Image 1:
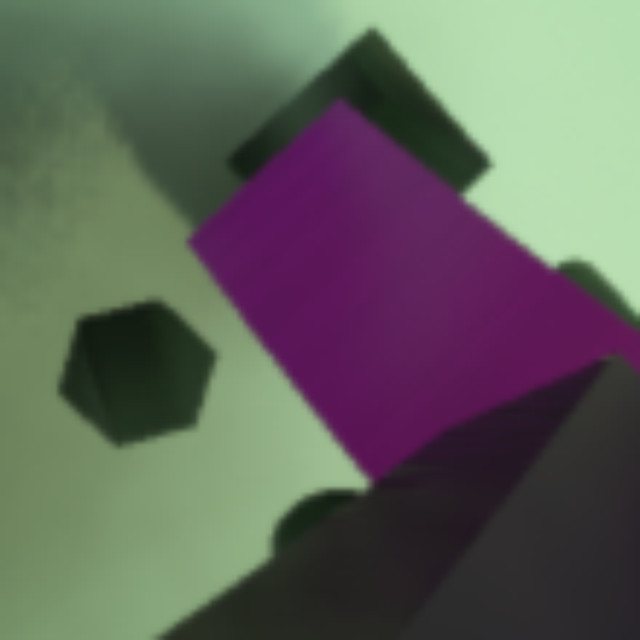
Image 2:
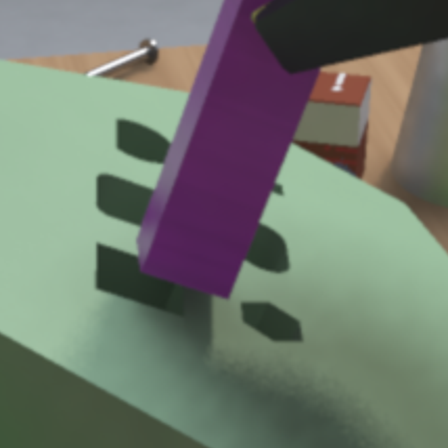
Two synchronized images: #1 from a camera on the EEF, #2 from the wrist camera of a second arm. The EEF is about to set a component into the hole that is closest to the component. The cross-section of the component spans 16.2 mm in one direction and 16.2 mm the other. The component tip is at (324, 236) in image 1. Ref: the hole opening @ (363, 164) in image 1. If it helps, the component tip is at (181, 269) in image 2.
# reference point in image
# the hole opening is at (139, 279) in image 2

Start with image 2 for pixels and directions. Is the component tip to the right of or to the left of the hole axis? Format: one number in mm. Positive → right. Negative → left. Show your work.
Tip at (181, 269), hole at (139, 279)
Gap along the axis ≈ 4.1 mm
Pushed straight in, it lands at (173, 288)
Its miss has a component of 34.4 px right
Scale that way ≈ 5.63 px/mm
Offset = 34.4 / 5.63 = 6.1 mm
Final answer: 6.1

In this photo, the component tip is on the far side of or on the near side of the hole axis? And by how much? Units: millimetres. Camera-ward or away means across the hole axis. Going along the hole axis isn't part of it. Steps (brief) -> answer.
Image 2: tip at (181, 269), hole at (139, 279)
Image 1: tip at (324, 236), hole at (363, 164)
Let g be the gap along the axis, d the offset away from image 2's camera, and s the offset to the right in image 2
s ≈ 6.1 mm
In image 2 it looks 4.5 mm out along the axis: 0.88 g + 0.47 d - 0.01 s = 4.5
In image 1 it looks 1.2 mm out along the axis: 0.37 g + 0.87 d - 0.32 s = 1.2
Solving: g = 4.2 mm, d = 1.8 mm
Final answer: 1.8 mm to the far side

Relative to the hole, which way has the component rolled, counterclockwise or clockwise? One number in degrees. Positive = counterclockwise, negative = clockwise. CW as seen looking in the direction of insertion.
-1

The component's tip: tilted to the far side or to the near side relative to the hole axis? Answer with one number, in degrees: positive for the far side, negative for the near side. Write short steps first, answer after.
If it were straight, the component would be seen about 63° from end-on
It's seen about 72° from end-on
Its back end leans 72 - 63 = 9° to the far side, so its tip points to the near side
Final answer: -9
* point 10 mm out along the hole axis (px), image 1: (402, 195)
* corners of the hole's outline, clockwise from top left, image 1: (223, 161), (372, 23), (495, 164), (355, 298)
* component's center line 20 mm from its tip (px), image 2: (221, 164)
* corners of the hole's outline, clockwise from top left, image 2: (96, 242), (181, 269), (184, 317), (95, 289)
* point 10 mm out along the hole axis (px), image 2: (159, 231)
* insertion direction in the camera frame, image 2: [-0.36, 0.74, 0.56]
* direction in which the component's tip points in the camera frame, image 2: [-0.35, 0.84, 0.42]
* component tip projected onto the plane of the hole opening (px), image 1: (311, 221)

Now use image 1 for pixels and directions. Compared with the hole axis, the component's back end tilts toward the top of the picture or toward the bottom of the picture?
down

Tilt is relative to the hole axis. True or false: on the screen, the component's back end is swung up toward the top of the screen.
False

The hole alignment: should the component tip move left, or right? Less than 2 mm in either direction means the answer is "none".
right

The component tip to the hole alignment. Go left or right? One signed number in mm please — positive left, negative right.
-4.6

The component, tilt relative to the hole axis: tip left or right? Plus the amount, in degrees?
6° left
